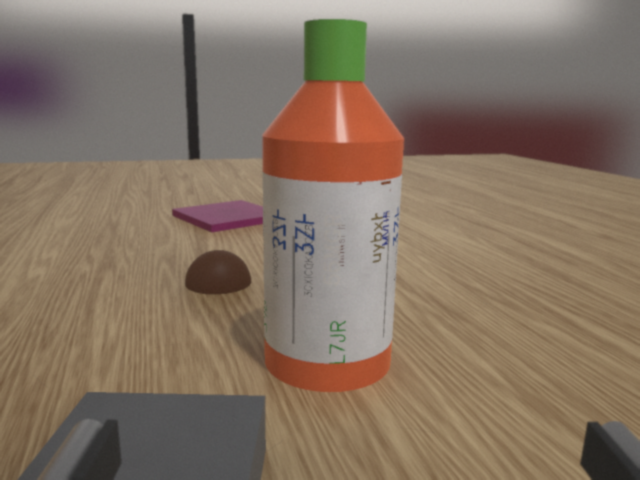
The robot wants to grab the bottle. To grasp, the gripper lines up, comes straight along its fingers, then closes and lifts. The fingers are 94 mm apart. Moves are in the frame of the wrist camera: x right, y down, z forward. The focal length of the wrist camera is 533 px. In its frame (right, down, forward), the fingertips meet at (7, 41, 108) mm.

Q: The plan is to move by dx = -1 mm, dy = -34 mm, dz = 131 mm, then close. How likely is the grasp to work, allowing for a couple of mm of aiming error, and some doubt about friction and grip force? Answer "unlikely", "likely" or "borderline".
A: unlikely
